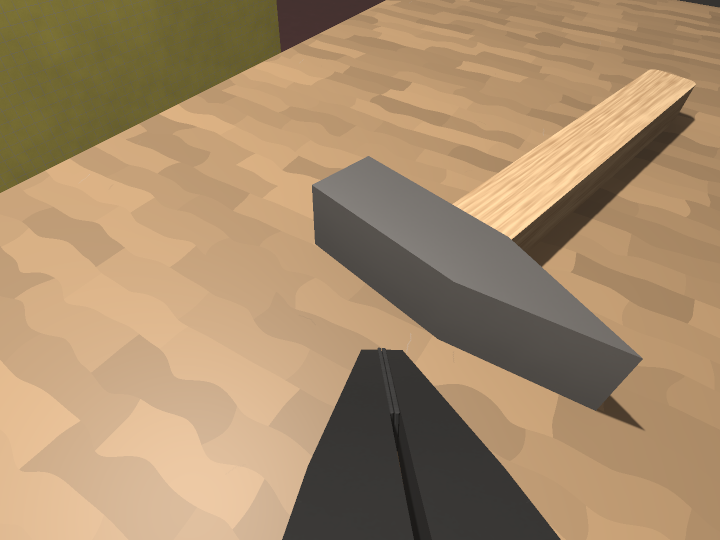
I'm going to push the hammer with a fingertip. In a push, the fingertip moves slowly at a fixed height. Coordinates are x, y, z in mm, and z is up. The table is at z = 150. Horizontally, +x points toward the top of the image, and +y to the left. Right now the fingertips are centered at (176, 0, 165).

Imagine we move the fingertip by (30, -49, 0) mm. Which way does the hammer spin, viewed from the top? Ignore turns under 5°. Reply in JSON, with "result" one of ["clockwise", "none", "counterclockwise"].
{"result": "counterclockwise"}
